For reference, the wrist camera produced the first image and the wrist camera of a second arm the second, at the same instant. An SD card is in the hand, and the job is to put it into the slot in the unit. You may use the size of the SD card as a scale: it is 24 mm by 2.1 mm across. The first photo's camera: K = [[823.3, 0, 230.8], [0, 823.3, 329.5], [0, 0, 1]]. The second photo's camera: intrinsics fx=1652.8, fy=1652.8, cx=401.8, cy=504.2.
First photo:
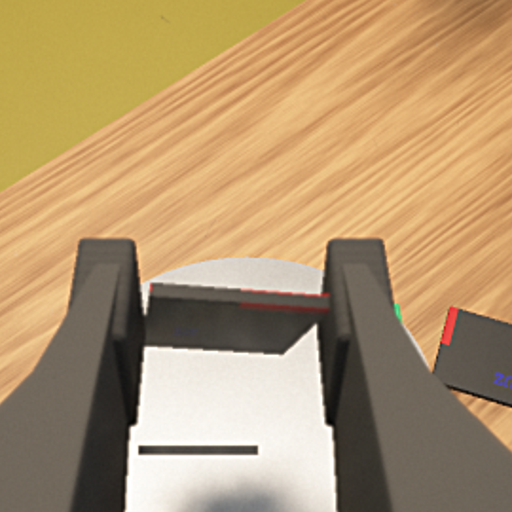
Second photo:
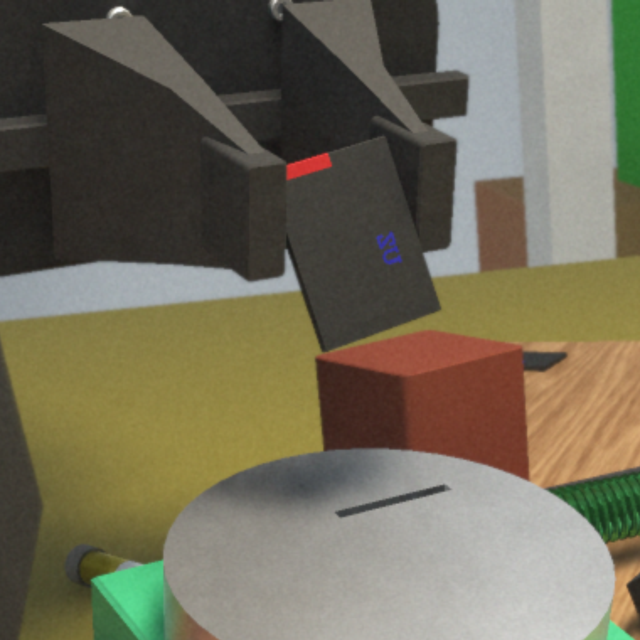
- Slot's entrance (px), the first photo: (198, 449)
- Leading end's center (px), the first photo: (213, 345)
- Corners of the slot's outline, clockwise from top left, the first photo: (137, 444), (258, 444), (258, 454), (137, 454)
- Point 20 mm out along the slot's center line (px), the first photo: (194, 389)
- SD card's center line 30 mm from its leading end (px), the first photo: (239, 300)
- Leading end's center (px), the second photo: (382, 331)
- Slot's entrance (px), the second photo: (393, 500)
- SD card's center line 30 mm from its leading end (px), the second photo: (327, 165)
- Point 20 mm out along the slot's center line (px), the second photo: (400, 404)
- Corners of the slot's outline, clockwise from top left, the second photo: (333, 511), (445, 484), (452, 489), (340, 518)
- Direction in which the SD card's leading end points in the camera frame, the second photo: [0.31, 0.94, 0.16]
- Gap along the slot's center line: 34.3 mm
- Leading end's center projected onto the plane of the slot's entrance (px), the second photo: (372, 501)
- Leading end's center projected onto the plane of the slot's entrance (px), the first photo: (215, 456)
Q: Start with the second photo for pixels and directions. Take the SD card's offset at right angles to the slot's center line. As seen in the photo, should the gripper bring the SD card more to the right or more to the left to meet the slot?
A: It should bring it more to the right.
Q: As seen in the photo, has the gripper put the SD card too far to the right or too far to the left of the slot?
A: It has put it too far to the left.
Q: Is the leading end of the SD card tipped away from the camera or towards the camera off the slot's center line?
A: Towards
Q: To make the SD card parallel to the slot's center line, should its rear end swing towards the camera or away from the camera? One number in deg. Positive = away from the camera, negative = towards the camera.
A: -20
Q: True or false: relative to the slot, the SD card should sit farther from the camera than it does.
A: True
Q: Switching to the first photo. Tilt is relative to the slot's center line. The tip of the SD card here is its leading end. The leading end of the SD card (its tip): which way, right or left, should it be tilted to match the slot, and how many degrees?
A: Right, 7°
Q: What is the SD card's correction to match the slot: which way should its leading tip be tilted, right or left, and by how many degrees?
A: Right, 7 degrees
